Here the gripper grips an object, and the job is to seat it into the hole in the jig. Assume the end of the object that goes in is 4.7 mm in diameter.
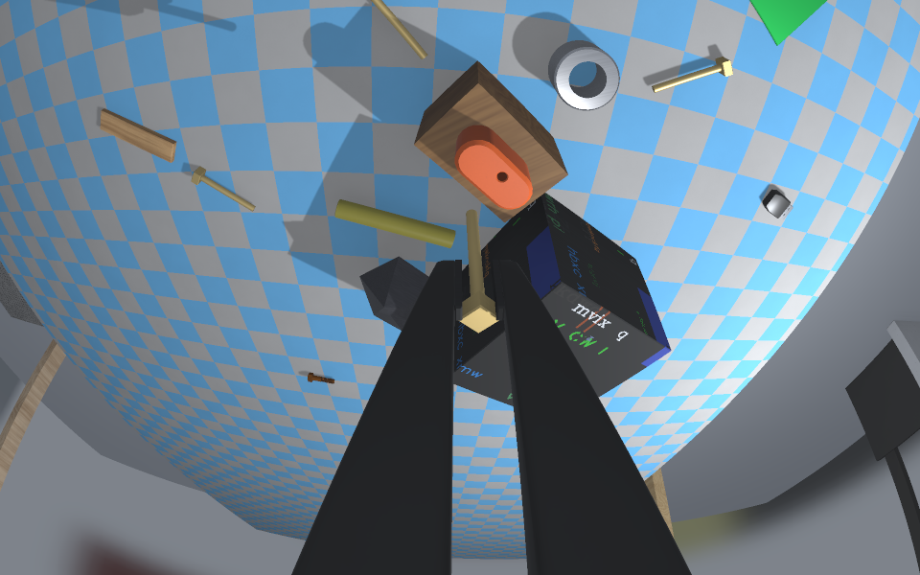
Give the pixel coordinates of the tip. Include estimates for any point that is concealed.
(471, 214)
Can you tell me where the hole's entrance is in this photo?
(501, 177)
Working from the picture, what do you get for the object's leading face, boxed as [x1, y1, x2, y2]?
[465, 209, 477, 218]
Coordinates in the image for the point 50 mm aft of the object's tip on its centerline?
(478, 306)
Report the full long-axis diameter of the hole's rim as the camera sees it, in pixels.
10 px
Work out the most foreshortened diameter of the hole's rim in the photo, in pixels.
9 px
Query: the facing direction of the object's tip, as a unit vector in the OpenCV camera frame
[-0.02, -0.70, 0.71]
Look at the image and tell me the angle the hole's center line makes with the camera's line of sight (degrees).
29°
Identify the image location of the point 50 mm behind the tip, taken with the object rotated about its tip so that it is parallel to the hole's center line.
(470, 303)
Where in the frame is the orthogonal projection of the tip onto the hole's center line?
(506, 214)
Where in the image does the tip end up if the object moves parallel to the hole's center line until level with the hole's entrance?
(472, 176)
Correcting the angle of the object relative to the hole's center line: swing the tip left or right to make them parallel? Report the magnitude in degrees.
Right, 3°
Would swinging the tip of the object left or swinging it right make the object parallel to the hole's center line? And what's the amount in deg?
Right, 3°
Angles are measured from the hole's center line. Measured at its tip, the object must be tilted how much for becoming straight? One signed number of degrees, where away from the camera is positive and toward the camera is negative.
+2°
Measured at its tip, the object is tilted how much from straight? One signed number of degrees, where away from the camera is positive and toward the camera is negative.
-2°
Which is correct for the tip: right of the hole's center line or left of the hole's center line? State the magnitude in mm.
Left, 13.9 mm
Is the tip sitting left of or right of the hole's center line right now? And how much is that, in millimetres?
Left, 13.9 mm
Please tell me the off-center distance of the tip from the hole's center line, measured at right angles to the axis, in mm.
14.0 mm
